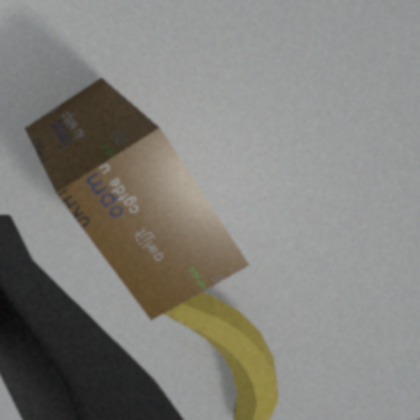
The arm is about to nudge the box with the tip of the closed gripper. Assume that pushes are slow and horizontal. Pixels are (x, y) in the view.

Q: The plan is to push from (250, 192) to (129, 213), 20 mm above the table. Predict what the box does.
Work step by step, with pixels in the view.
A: In the view, it goes mostly left.
The center of mass is at (124, 189). Projected to the push's height, it's at (111, 172).
The push's line passes below the center of mass.
Pushing left, below the center of mass, turns it clockwise.
Answer: It slides, and turns clockwise by about 40° (seen from above).
